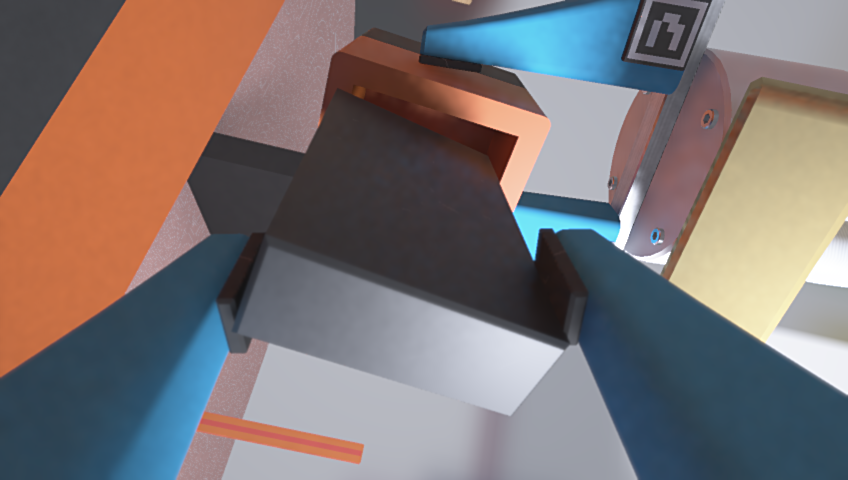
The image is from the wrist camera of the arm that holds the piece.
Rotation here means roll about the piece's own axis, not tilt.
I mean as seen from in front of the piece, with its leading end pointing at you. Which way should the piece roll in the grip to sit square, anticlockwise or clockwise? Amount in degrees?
25° clockwise
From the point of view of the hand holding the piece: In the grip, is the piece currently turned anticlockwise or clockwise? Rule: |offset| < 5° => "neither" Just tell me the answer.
clockwise
